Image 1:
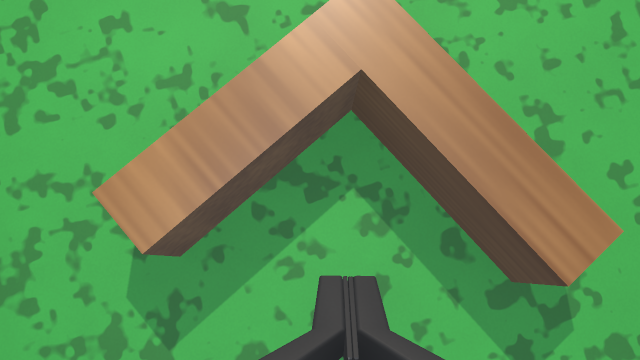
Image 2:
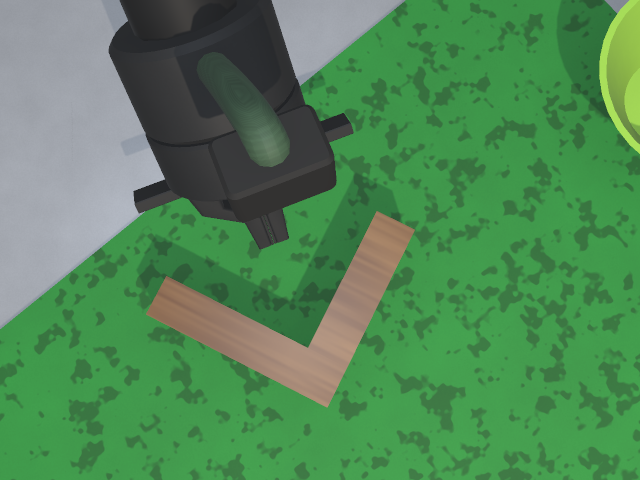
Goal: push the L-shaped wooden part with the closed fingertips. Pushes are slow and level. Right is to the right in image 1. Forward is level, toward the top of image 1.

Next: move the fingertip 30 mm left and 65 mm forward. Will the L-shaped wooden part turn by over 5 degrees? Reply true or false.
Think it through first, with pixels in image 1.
The push goes from [346, 290] to [251, 80].
In image 1, it goes mostly up.
The center of mass is at [356, 140].
The push's line passes left of the center of mass.
Pushing up, left of the center of mass, turns it clockwise.
Answer: true

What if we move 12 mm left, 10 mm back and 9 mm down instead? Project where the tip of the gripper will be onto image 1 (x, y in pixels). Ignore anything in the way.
[304, 324]

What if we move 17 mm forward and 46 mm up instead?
[361, 216]
